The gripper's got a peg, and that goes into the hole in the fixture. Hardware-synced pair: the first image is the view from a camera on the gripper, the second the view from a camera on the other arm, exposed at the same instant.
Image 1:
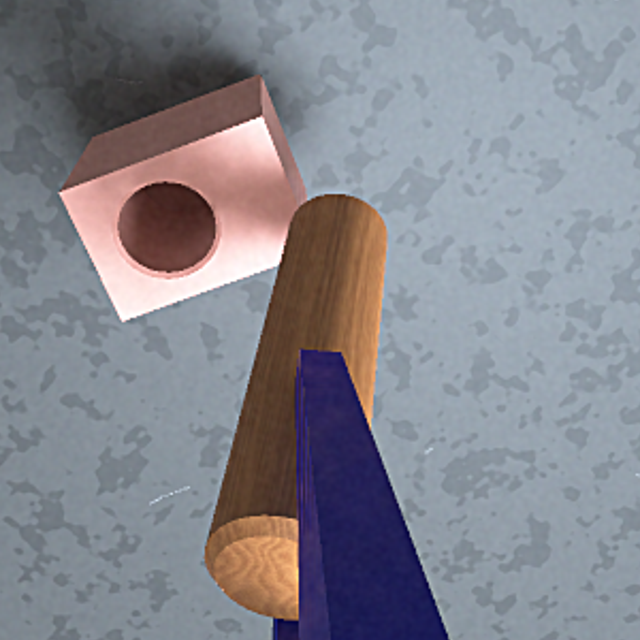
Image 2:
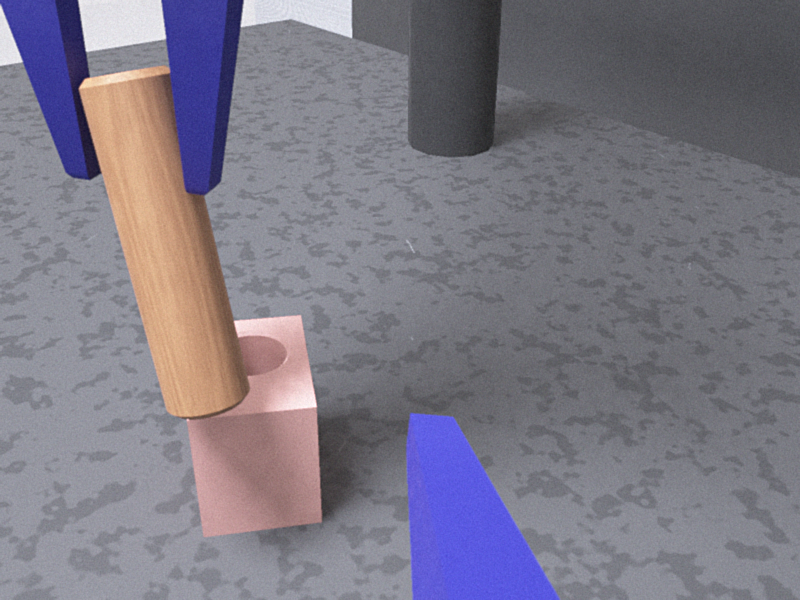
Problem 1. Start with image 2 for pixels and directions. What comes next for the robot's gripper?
Tilt the peg's tail end 7° right and 15° toward the camera, pivoting on its tip. Shift the peg 13 mm right and 41 mm away from the camera. Then push it straight in.
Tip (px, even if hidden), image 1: (338, 230)
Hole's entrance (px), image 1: (166, 229)
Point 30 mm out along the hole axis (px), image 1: (153, 282)
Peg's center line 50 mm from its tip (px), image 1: (313, 378)
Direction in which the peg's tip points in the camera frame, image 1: [0.14, -0.49, 0.86]
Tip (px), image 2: (210, 403)
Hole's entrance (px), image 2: (249, 352)
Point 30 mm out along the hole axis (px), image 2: (241, 273)
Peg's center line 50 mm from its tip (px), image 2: (167, 234)
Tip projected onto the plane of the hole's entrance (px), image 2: (214, 434)
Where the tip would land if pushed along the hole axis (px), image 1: (334, 213)
